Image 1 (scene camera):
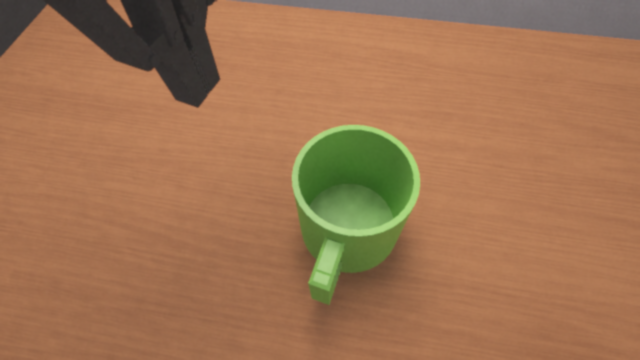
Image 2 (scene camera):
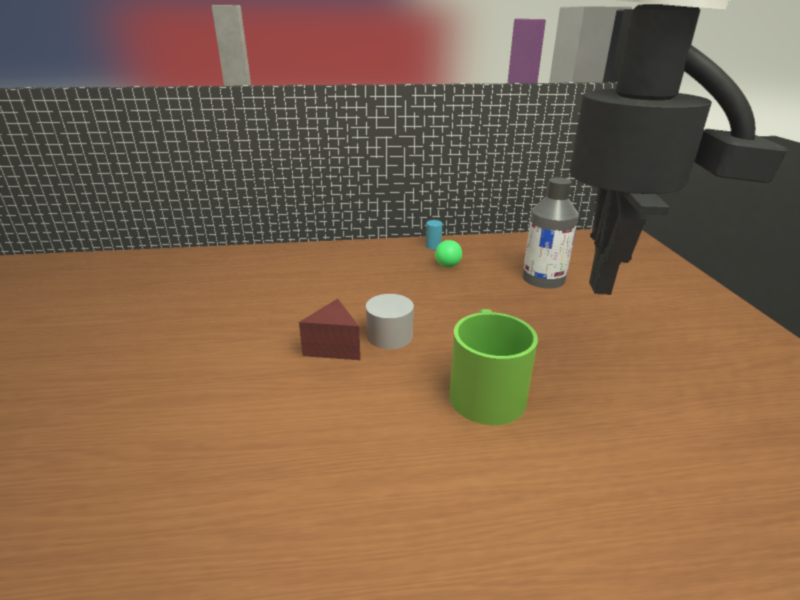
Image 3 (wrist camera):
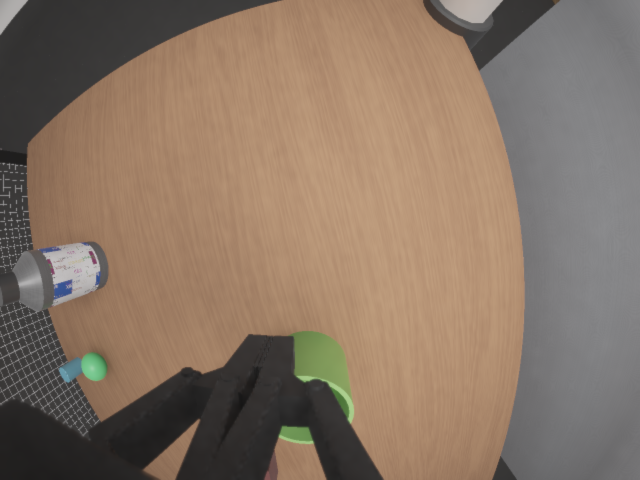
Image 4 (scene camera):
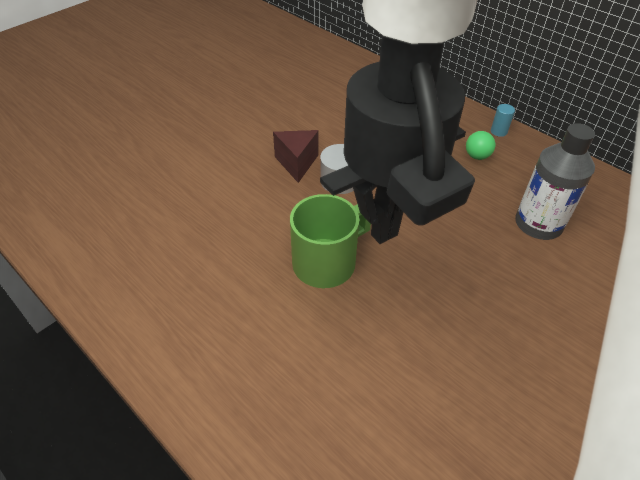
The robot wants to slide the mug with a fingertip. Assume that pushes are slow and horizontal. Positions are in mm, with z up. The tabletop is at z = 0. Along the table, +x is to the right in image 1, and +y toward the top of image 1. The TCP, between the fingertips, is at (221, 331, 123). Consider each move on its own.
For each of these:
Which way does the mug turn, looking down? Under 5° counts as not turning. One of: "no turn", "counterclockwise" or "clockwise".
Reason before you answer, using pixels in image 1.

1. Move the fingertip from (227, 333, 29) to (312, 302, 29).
Center of mass: (348, 214)
Path: (247, 176) to (364, 213)
Looking along the push, its line passes 6 mm left of the center of mass.
Pushing on the left turns it clockwise.
Answer: clockwise

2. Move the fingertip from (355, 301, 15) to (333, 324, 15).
Center of mass: (348, 214)
Path: (422, 221) to (389, 193)
Looking along the push, its line passes 40 mm right of the center of mass.
Pushing on the right turns it counterclockwise.
Answer: counterclockwise

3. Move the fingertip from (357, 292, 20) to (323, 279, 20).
Center of mass: (348, 214)
Path: (429, 232) to (381, 250)
Looking along the push, its line passes 28 mm left of the center of mass.
Pushing on the left turns it clockwise.
Answer: clockwise
